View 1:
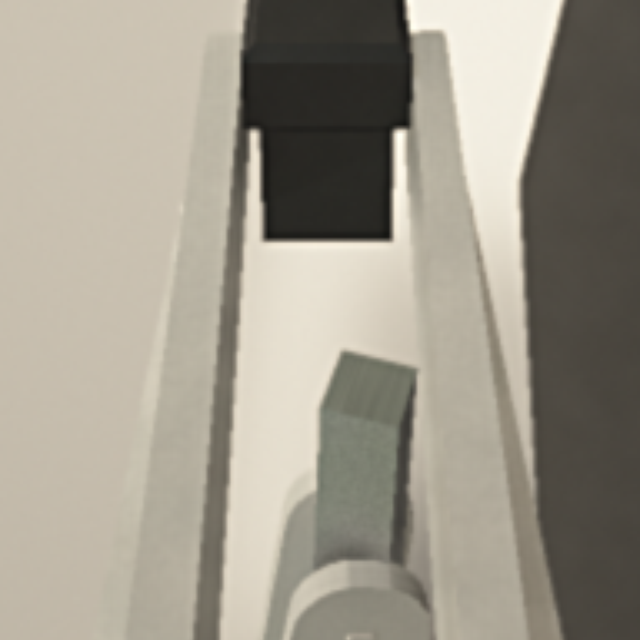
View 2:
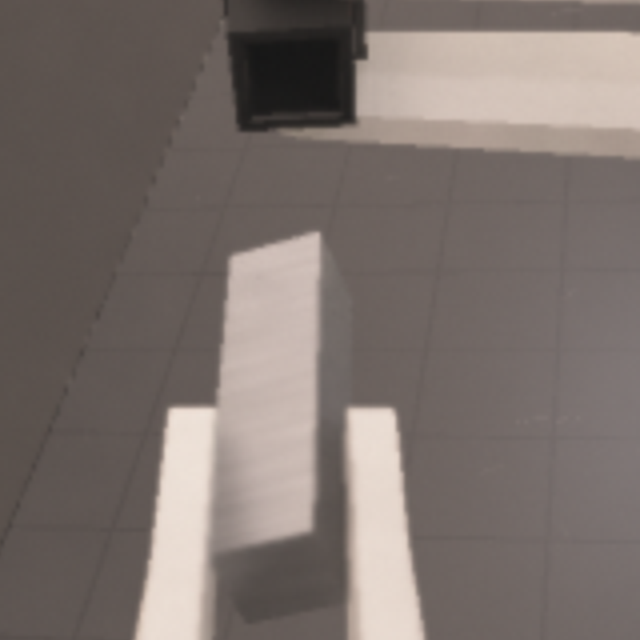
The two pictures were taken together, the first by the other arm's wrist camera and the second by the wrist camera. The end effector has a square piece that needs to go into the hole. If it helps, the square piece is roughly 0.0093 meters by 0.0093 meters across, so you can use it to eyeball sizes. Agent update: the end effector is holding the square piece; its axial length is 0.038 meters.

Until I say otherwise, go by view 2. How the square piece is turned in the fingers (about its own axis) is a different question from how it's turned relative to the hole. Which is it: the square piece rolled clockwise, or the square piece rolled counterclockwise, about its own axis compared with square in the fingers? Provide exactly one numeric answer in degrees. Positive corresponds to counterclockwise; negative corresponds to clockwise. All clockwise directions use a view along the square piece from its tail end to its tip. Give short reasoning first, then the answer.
Across its tip, its midline runs from (248, 289) to (336, 266)
Square in the fingers, that would run from (245, 276) to (339, 279)
So it's rolled about 21° counterclockwise
Answer: +21
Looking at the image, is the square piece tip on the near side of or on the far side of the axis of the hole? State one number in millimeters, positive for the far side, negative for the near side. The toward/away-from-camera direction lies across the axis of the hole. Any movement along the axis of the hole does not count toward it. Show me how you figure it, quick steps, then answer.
View 2: tip at (292, 278), hole at (293, 80)
View 1: tip at (369, 387), hole at (327, 200)
Let g be the gap along the axis, d the offset away from view 2's camera, and s the offset to the right in view 2
s ≈ 0.2 mm
In view 2 it looks 19.4 mm out along the axis: 0.58 g + 0.82 d = 19.4
In view 1 it looks 21.1 mm out along the axis: 0.78 g - 0.05 d + 0.62 s = 21.1
Solving: g = 27.2 mm, d = 4.4 mm
Answer: +4.4
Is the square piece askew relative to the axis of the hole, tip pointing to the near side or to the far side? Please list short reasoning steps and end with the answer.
Tip at (292, 278)
30 mm back along its center line: (281, 508)
If it were straight, that would be at (289, 515)
The difference has a component of 6.8 px to the near side
At about 7.67 px/mm, that's 6.8 / 7.67 = 0.9 mm
Its tail end leans asin(0.9 / 30) = 2° that way, so its tip points to the far side
Answer: Far side
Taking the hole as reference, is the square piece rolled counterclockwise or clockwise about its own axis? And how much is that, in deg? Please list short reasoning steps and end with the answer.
Across its tip, its midline runs from (248, 289) to (336, 266)
Matched to the hole, that would run from (245, 279) to (339, 276)
So it's rolled about 17° counterclockwise
Answer: Counterclockwise, 17°
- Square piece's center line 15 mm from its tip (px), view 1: (364, 478)
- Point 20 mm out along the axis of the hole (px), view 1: (328, 342)
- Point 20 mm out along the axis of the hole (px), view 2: (291, 196)
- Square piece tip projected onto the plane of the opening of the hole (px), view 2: (294, 114)
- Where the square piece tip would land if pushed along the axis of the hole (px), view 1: (371, 198)
